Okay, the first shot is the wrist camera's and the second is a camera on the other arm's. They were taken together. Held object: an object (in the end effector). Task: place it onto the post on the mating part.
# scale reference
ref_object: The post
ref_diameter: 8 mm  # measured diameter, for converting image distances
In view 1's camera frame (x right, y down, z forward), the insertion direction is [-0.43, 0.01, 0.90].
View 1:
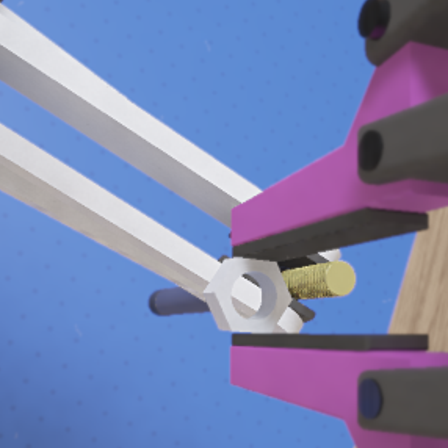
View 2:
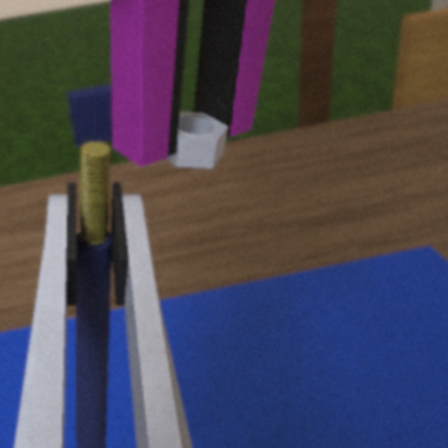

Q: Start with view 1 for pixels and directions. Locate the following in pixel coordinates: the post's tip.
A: (341, 278)
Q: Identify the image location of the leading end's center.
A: (240, 296)
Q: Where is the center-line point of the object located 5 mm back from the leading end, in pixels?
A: (250, 296)
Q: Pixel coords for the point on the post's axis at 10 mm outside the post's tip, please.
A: (367, 274)
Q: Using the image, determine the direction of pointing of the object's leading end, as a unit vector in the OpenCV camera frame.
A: [-0.40, -0.03, 0.91]
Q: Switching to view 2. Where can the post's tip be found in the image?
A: (95, 148)
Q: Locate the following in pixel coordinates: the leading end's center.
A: (188, 153)
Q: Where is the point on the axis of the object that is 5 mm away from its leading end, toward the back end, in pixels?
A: (191, 132)
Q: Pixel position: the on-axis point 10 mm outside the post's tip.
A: (96, 113)
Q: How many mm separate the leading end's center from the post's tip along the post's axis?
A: 10.2 mm
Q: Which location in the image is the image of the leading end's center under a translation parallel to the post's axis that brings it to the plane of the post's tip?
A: (184, 193)
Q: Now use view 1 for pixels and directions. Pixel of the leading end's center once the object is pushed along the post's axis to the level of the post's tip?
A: (219, 298)
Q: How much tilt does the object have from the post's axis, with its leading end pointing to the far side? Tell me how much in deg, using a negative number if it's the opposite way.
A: 1.9
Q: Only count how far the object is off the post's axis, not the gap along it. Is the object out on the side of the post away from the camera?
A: No
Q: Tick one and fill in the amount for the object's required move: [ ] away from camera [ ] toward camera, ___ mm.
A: Away from camera, 28.5 mm
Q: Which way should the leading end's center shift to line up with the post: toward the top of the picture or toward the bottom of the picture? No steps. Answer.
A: up
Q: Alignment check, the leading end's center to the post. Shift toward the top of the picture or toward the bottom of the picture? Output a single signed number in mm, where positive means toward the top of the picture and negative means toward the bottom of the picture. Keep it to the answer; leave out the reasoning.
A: 0.9
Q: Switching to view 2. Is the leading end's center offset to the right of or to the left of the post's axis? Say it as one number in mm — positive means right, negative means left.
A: 21.8
